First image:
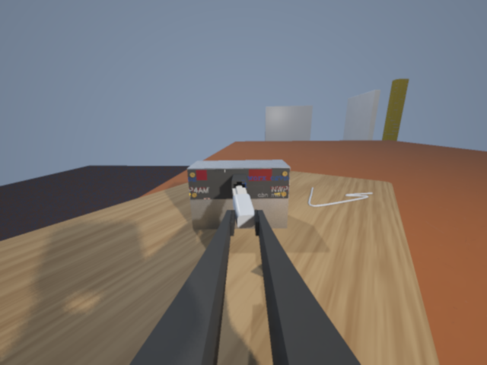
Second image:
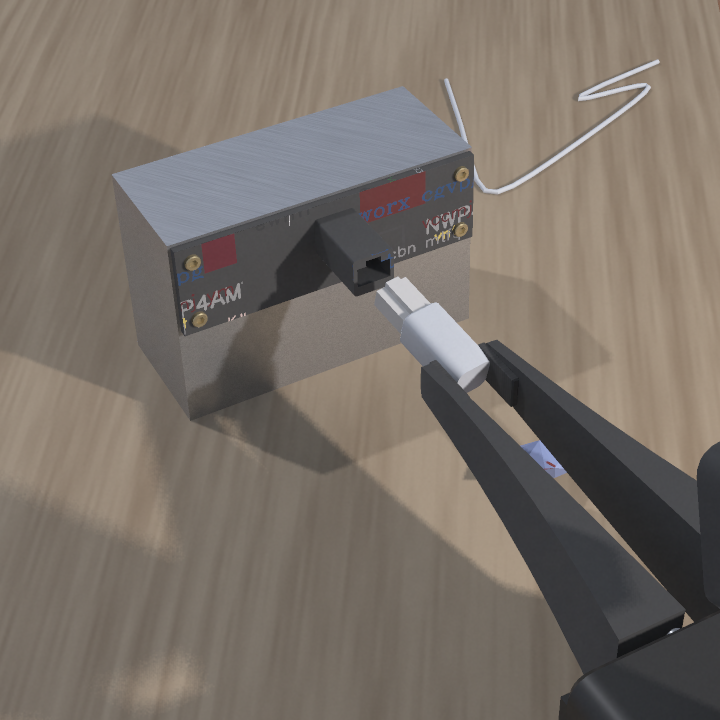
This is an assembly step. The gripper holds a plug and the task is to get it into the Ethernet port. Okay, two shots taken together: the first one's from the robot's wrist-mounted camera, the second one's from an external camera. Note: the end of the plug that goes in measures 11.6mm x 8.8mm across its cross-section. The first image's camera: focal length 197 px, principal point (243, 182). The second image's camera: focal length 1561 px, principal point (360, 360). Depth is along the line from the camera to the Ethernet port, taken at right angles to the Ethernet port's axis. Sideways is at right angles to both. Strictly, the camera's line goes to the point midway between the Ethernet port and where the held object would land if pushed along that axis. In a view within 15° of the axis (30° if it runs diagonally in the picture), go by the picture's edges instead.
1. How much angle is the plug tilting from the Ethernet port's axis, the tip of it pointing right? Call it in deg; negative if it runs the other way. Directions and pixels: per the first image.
-10
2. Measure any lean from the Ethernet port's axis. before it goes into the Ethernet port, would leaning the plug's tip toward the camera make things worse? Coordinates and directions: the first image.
yes
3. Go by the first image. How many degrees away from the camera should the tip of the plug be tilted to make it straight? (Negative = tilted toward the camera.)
13°
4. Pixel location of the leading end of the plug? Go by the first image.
(238, 191)
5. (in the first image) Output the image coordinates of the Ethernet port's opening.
(239, 187)
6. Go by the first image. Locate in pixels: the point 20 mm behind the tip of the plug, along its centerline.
(241, 203)
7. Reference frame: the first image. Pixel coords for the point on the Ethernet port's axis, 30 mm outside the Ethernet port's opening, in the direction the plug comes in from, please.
(238, 198)
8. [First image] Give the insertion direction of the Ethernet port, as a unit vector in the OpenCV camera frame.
[0.00, -0.28, 0.96]
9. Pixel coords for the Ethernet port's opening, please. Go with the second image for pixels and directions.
(373, 272)
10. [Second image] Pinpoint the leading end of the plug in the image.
(389, 290)
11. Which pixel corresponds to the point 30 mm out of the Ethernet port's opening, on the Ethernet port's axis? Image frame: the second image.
(420, 323)
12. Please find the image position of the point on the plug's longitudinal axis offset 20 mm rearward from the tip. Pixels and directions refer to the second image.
(428, 332)
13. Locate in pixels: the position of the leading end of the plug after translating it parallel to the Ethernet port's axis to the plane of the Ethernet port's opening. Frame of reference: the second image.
(373, 273)
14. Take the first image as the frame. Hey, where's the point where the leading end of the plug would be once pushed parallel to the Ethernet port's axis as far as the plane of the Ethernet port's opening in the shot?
(239, 187)
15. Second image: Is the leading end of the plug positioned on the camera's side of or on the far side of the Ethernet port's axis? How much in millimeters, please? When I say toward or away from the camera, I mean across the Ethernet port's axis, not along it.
0.1 mm to the camera's side
